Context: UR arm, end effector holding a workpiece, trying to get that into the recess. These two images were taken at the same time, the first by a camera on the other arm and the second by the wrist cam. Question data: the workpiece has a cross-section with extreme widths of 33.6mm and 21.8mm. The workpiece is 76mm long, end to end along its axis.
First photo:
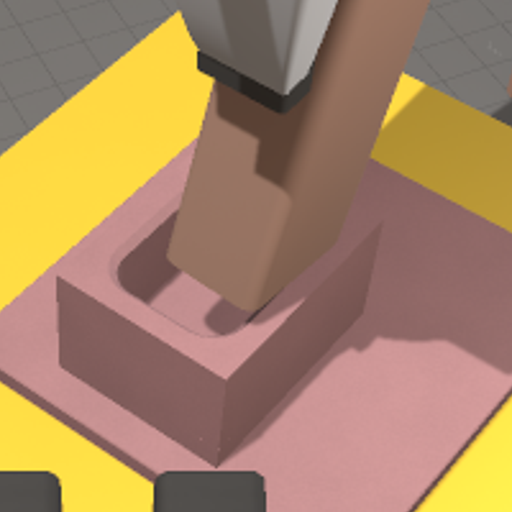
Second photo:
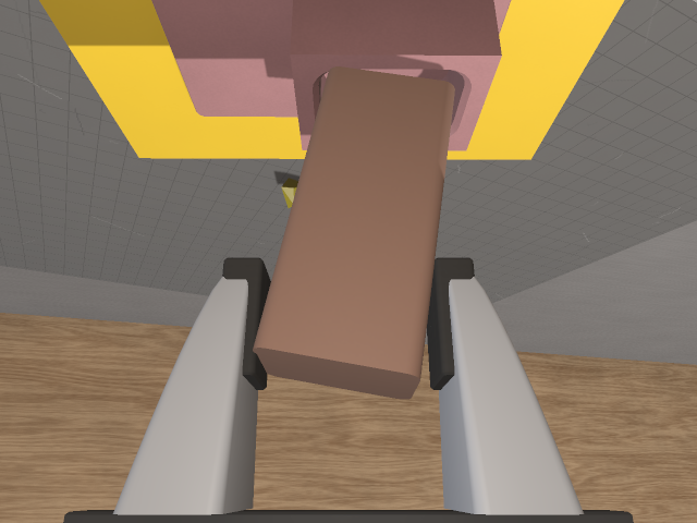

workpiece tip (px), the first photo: (253, 246)
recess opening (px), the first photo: (222, 246)
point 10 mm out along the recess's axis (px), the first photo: (225, 210)
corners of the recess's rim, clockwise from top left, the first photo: (103, 271), (225, 160), (338, 222), (219, 341)
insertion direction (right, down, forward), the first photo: [0.00, 0.56, 0.83]
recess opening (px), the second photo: (389, 109)
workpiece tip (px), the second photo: (388, 104)
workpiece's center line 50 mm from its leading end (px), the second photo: (357, 264)
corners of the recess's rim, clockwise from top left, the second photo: (317, 73), (470, 74), (449, 138), (321, 138)
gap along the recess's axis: 0.4 cm
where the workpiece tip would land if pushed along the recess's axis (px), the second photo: (388, 93)
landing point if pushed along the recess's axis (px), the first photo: (252, 259)
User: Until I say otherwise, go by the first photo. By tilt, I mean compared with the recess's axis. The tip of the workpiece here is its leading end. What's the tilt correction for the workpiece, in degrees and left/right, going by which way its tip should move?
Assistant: 9° right
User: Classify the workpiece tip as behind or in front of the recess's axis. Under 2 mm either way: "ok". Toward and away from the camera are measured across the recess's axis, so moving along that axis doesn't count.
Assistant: in front
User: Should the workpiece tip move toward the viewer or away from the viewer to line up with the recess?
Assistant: away
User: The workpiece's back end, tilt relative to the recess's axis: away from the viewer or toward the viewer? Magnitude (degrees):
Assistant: away, 7 degrees
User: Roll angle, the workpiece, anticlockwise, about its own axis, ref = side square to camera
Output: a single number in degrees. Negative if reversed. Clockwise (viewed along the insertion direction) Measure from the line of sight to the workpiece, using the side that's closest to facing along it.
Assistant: -23
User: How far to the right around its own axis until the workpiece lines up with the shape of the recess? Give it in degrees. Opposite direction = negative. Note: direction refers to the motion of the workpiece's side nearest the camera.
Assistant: -1
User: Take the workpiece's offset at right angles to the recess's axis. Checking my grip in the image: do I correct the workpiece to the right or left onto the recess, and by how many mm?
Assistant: Left, 6 mm
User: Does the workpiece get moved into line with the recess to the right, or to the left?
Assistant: left
